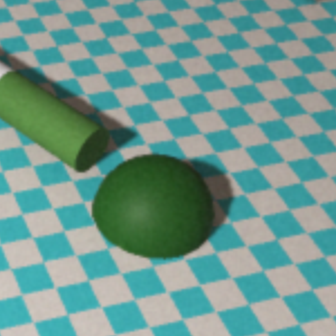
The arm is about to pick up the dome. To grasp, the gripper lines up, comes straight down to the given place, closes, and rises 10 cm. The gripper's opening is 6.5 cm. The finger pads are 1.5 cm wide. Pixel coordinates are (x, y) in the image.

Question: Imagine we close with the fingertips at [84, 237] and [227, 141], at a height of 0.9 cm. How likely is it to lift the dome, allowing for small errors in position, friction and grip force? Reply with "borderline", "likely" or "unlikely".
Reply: borderline
